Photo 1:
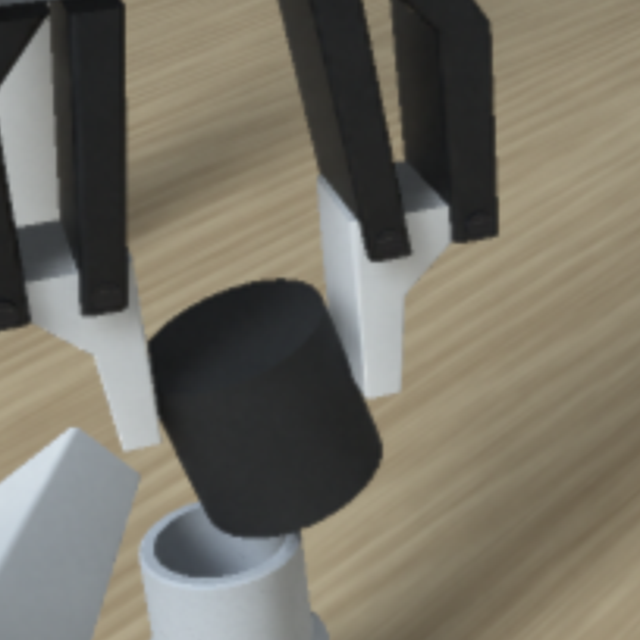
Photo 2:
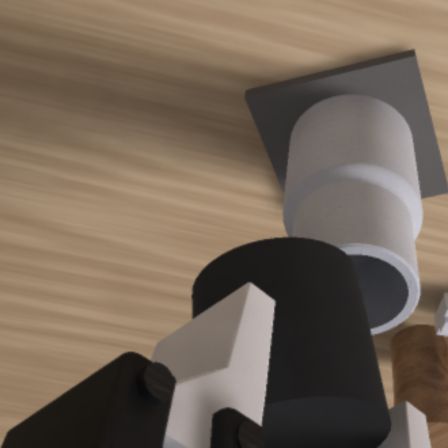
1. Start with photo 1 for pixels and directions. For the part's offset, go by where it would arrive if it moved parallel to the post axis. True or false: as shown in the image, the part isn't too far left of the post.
True

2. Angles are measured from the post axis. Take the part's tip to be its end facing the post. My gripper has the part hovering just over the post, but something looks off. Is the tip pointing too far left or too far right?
Too far right.

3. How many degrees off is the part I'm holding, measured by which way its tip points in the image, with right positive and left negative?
14.8°

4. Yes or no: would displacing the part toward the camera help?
Yes

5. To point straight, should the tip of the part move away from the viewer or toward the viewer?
toward

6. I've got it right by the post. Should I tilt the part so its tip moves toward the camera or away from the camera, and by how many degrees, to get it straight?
Tip toward the camera, 2.4°
